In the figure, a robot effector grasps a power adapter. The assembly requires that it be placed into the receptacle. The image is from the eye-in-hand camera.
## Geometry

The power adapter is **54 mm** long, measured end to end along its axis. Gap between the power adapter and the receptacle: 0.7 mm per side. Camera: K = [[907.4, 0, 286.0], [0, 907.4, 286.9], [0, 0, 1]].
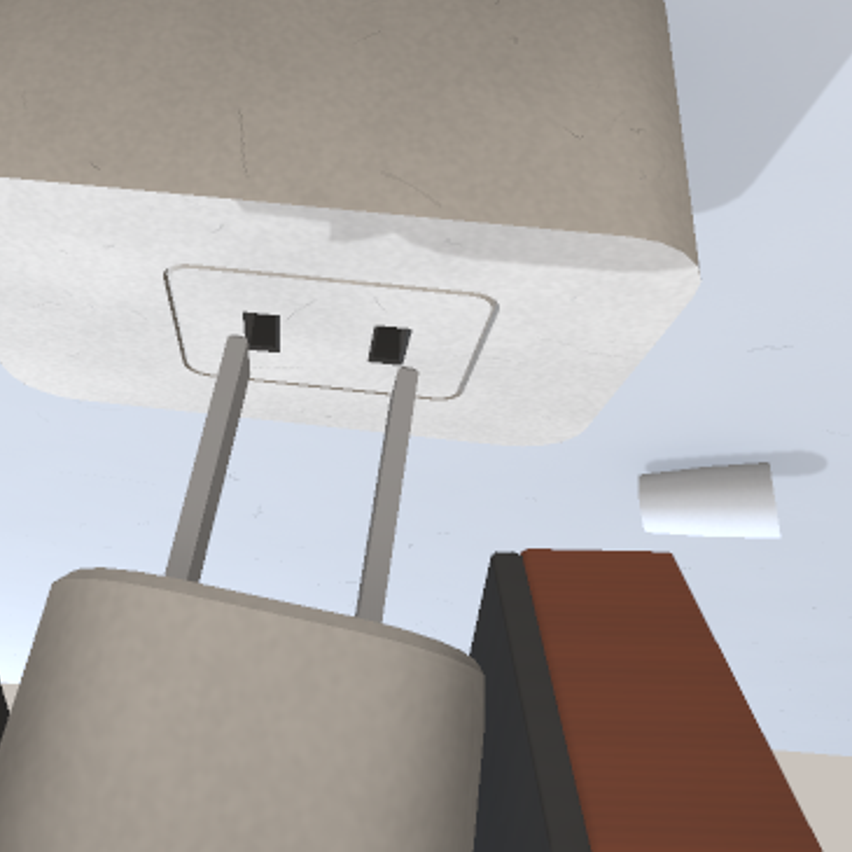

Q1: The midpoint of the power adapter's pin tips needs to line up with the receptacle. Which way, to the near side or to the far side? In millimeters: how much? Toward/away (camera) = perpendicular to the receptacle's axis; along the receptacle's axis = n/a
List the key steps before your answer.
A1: Tip at (321, 366), receptacle at (325, 339)
Gap along the axis ≈ 11.2 mm
Pushed straight in, it lands at (334, 242)
Its miss has a component of 96.5 px to the near side
Scale that way ≈ 5.32 px/mm
Offset = 96.5 / 5.32 = 18.1 mm
=> far side, 18.1 mm

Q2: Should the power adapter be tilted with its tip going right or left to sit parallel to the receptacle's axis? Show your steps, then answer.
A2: Tip at (321, 366)
30 mm back along its center line: (230, 811)
If it were straight, that would be at (275, 819)
The difference has a component of 45.4 px left
At about 16.6 px/mm, that's 45.4 / 16.6 = 2.7 mm
Its rear end leans asin(2.7 / 30) = 5° that way, so its tip points right
=> left

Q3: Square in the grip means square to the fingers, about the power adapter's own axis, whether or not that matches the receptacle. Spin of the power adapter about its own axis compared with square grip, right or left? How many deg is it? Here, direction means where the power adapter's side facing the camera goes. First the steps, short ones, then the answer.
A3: Across its tip, its midline runs from (231, 349) to (414, 384)
Square in the fingers, that would run from (231, 349) to (414, 384)
So it's rolled about 0°
=> 0 degrees

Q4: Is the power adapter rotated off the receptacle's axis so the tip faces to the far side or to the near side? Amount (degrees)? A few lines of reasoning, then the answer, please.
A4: If it were straight, the power adapter would be seen about 66° from end-on
It's seen about 66° from end-on
Its rear end leans 66 - 66 = 0°
=> 0 degrees
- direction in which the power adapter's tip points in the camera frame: [0.20, -0.85, 0.48]
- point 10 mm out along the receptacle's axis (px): (315, 434)
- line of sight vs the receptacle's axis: 64 degrees
